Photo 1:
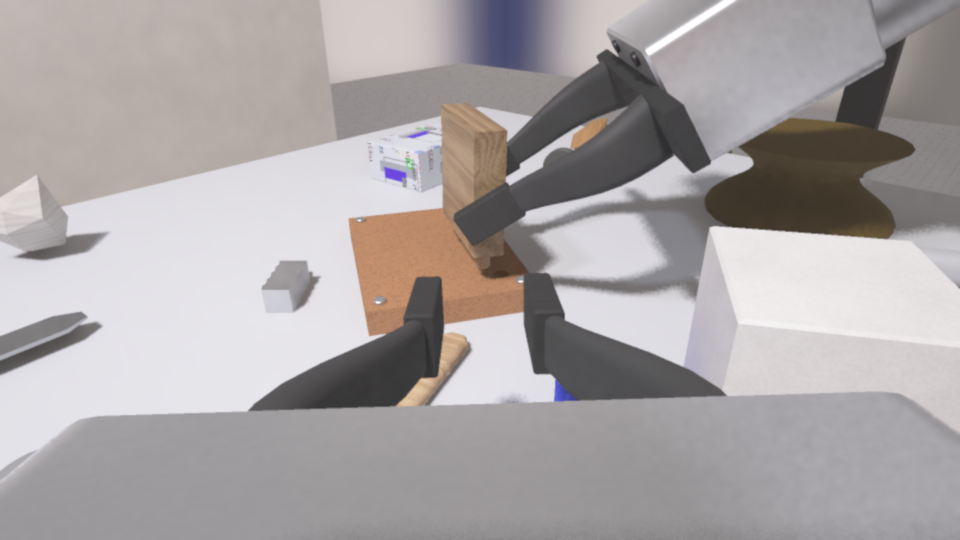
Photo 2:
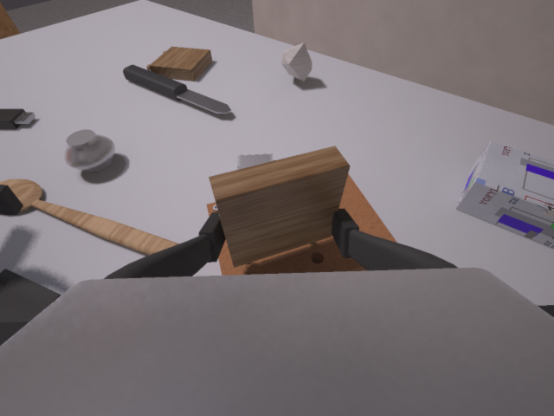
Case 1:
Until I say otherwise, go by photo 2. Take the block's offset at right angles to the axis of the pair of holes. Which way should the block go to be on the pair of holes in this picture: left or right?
right

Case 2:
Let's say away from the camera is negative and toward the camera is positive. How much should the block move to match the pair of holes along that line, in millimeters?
+7 mm

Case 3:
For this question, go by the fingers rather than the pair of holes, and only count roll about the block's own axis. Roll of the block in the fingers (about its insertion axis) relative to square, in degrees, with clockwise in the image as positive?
-18°

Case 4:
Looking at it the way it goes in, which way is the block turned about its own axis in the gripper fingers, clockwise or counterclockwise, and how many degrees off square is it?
18° counterclockwise
